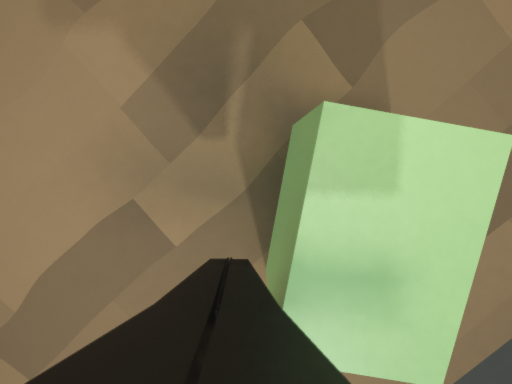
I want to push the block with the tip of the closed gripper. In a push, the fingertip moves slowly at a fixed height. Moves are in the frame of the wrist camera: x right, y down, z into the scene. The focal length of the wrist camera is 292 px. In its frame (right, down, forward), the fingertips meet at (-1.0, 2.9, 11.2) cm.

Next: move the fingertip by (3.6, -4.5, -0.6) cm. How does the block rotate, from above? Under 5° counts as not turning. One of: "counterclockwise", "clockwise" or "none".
clockwise

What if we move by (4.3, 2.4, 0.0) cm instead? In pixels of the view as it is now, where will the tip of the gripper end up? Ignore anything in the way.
(340, 329)
